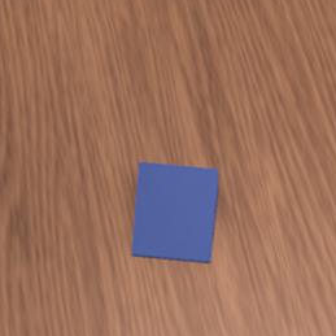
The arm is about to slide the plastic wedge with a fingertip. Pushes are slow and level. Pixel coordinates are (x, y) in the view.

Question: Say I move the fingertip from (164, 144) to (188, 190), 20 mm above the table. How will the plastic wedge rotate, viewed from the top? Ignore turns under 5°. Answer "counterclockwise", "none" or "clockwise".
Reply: clockwise
